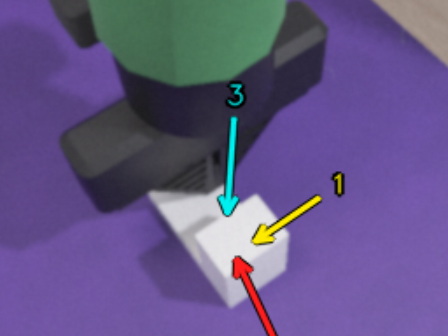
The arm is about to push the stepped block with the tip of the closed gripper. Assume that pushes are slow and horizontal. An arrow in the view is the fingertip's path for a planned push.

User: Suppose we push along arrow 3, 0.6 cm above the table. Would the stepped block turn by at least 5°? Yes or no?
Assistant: Yes
